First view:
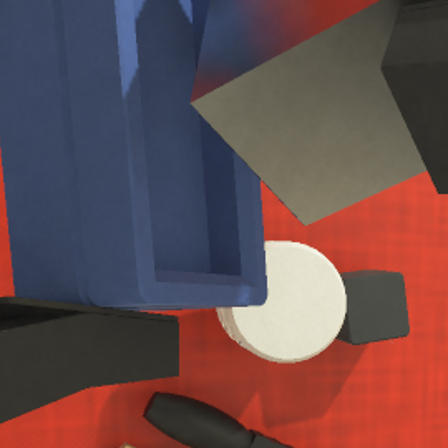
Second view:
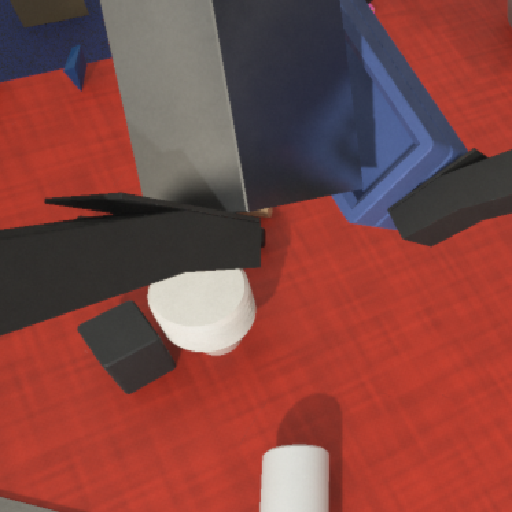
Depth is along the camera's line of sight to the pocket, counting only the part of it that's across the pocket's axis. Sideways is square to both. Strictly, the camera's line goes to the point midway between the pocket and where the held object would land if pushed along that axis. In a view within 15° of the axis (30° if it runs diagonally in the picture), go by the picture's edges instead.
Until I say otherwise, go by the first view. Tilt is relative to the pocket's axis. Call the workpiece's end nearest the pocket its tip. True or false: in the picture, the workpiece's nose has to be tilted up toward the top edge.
True
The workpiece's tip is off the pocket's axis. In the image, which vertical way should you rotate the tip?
Up
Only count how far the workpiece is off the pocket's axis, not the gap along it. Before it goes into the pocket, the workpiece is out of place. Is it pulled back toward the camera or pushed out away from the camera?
Pulled back
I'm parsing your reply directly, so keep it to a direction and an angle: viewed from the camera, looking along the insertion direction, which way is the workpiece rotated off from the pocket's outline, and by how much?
clockwise 37°
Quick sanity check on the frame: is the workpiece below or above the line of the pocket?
Above
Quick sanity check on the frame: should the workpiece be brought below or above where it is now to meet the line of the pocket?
Below
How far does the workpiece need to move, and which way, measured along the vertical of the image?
4.8 mm toward the bottom
